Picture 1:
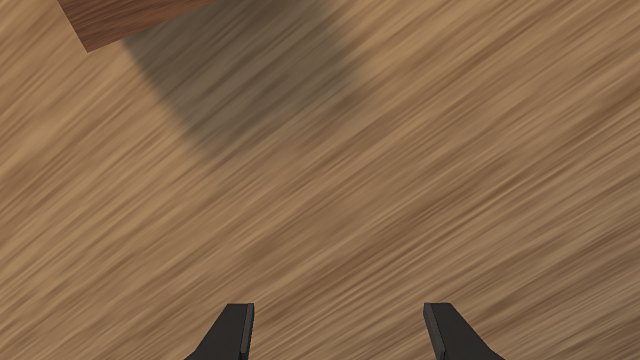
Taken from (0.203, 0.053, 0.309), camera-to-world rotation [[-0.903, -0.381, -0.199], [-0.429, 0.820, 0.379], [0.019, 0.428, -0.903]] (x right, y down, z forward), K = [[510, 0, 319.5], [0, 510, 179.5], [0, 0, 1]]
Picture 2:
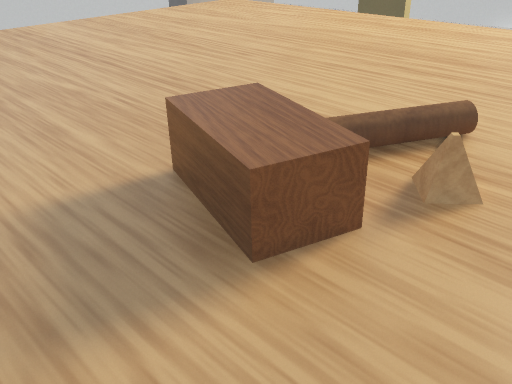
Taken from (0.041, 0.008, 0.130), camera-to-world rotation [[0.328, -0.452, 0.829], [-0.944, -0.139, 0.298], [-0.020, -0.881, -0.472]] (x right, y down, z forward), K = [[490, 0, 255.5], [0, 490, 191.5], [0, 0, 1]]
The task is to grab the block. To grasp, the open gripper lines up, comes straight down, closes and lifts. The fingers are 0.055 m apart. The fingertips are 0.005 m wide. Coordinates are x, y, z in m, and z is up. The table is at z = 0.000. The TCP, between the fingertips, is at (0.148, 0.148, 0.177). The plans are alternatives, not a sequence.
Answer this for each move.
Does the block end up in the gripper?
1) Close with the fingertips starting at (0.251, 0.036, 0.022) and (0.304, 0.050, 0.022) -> No
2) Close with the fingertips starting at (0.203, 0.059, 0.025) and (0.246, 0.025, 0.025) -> No
